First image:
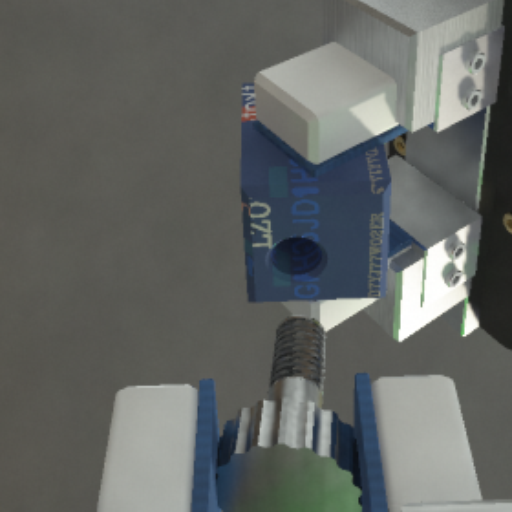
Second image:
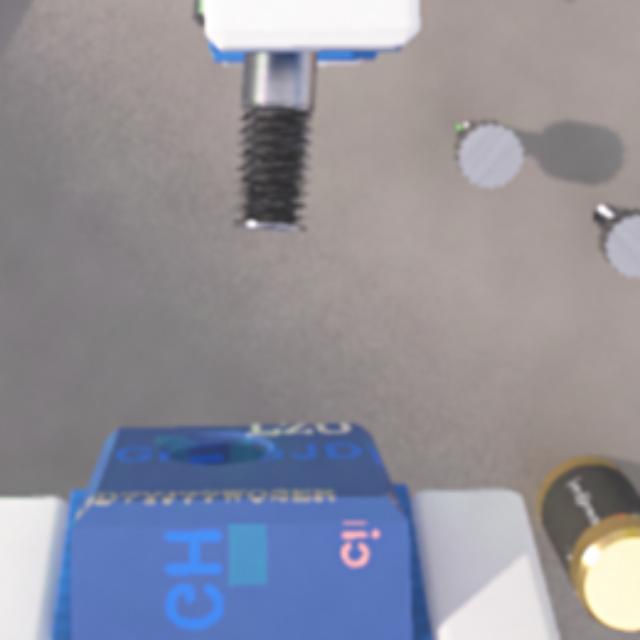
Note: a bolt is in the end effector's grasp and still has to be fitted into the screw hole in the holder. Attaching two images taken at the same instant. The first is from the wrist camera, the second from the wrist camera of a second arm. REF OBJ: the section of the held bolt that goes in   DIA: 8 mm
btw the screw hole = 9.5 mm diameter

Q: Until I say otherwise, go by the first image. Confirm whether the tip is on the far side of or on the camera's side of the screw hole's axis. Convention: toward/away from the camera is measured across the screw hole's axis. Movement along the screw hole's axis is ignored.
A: camera's side
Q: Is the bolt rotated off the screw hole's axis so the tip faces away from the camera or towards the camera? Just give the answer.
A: away
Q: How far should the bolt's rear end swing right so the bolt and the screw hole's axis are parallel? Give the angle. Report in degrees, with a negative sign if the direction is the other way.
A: 6
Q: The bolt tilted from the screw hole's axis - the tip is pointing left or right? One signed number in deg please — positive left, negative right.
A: -6
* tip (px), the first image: (301, 332)
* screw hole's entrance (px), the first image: (296, 260)
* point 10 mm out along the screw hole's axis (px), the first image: (299, 302)
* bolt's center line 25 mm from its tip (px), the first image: (288, 476)
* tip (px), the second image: (269, 229)
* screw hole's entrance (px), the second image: (216, 447)
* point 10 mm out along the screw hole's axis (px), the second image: (215, 343)
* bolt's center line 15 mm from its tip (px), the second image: (279, 82)
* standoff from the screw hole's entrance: 21.1 mm
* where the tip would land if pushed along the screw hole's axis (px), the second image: (273, 446)
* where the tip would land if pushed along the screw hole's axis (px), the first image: (295, 237)
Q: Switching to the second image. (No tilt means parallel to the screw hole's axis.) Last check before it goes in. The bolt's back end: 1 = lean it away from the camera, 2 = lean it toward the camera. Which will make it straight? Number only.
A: 2
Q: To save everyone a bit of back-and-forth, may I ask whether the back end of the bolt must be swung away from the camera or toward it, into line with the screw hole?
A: Toward
